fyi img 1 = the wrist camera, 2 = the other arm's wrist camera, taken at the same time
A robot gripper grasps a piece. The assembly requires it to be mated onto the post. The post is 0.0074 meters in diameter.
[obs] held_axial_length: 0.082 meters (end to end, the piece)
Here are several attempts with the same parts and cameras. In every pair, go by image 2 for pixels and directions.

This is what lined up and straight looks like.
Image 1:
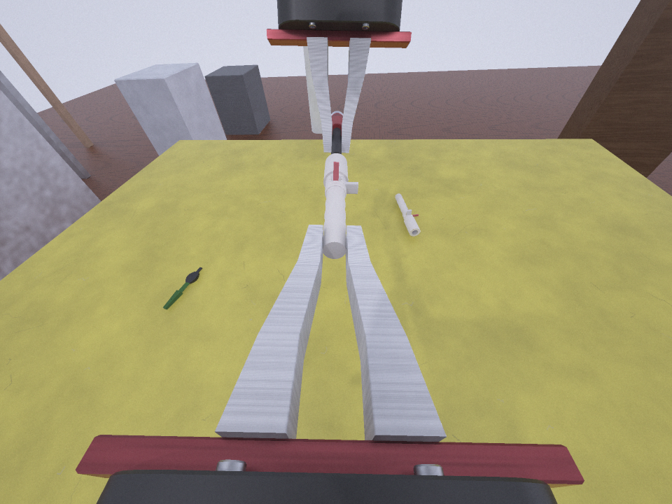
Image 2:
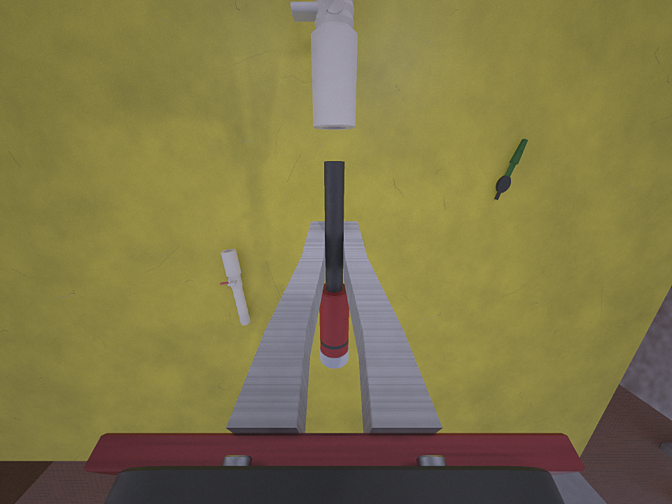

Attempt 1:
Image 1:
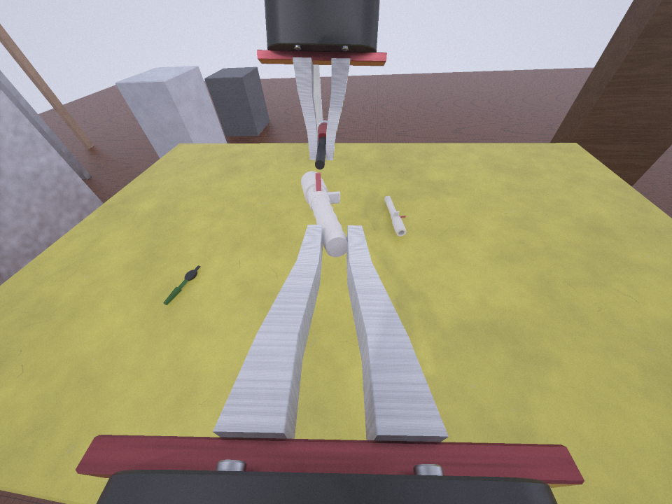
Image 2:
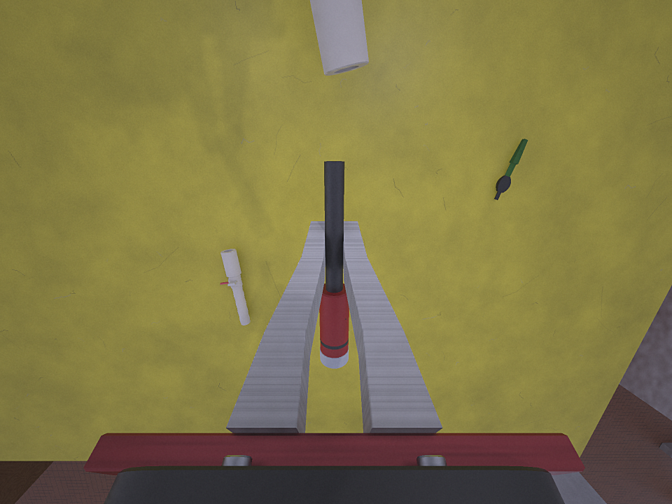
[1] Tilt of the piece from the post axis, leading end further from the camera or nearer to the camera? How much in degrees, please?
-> 9° further
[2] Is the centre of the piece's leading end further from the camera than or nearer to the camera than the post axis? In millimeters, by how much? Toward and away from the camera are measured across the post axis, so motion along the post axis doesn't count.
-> 0.2 mm nearer
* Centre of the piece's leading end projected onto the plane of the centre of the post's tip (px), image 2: [345, 161]

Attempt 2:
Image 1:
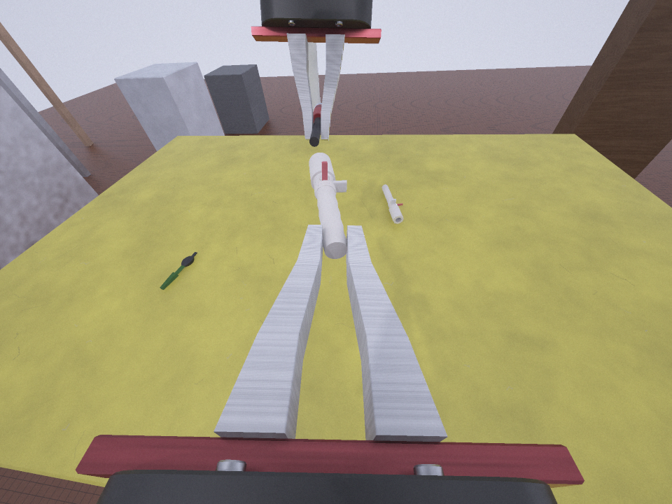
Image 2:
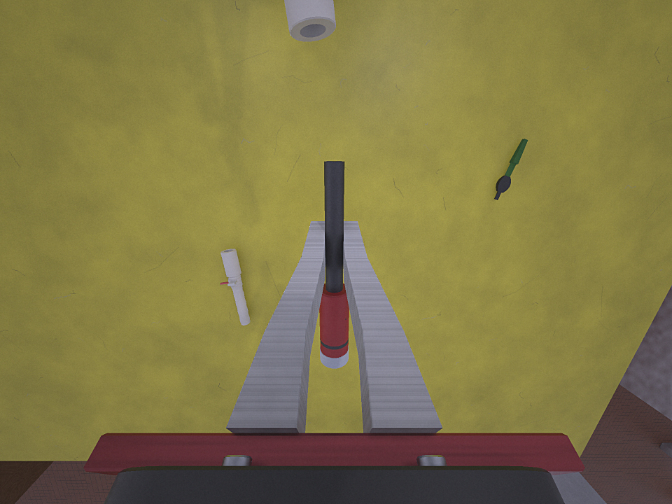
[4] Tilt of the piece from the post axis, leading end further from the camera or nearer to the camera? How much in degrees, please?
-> 1° nearer
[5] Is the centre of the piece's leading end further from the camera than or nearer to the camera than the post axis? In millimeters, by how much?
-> 0.5 mm further
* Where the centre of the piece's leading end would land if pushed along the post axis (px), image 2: [316, 161]

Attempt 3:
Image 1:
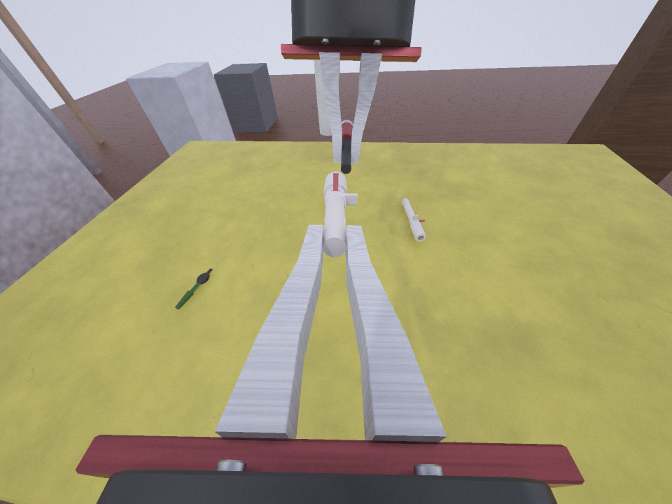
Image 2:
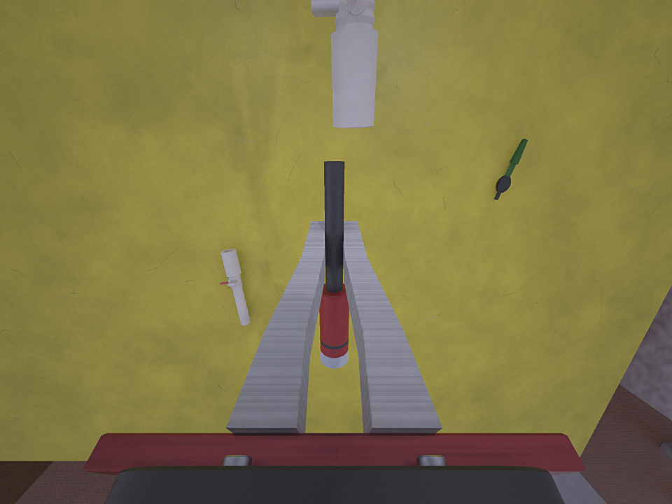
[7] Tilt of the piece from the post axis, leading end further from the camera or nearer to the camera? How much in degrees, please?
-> 10° further
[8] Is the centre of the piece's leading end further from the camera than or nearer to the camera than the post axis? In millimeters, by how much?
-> 4.2 mm further
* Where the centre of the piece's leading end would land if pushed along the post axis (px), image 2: [352, 161]

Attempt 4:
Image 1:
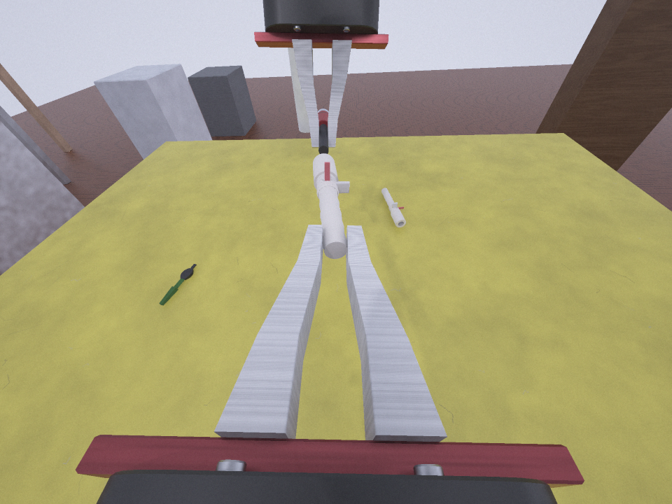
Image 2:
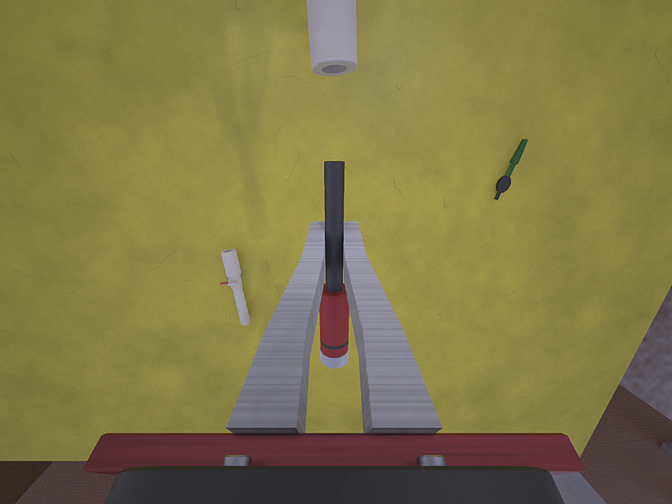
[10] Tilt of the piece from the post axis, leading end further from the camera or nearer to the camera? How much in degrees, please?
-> 0°
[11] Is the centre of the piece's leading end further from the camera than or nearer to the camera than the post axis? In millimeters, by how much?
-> 1.7 mm nearer
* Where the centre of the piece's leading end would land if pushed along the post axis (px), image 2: [334, 161]
